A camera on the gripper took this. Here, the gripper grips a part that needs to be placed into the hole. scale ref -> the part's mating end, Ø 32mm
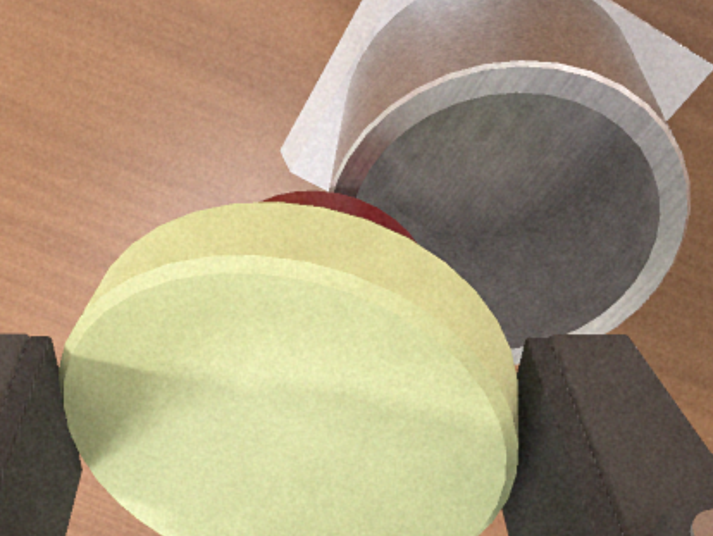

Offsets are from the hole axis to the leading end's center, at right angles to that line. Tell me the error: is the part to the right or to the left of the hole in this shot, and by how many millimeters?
To the left, 20.0 millimeters
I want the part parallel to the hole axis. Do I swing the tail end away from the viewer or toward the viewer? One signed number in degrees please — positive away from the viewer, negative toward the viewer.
-1
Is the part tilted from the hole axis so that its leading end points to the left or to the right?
Right
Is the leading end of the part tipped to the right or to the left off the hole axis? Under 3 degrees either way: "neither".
Right
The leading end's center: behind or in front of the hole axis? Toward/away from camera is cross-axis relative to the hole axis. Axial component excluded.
Behind
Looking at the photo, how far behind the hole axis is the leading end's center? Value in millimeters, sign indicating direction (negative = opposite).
6.7
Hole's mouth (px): (498, 236)
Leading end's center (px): (320, 288)
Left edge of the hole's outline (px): (350, 235)
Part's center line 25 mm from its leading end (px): (278, 441)
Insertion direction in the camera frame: [0.15, -0.66, 0.74]
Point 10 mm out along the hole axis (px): (504, 289)
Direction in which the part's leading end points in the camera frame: [0.21, -0.67, 0.71]
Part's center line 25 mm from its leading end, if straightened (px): (295, 438)
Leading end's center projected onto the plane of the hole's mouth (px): (321, 282)
